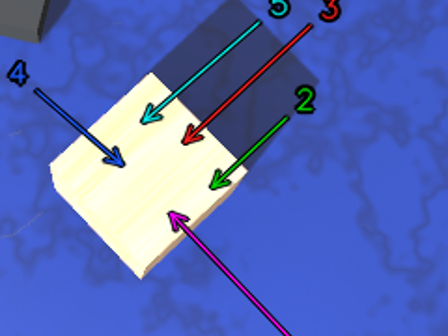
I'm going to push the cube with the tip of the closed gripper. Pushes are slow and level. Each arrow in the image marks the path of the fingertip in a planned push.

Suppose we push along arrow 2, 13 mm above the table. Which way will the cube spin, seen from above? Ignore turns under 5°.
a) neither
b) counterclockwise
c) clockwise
c
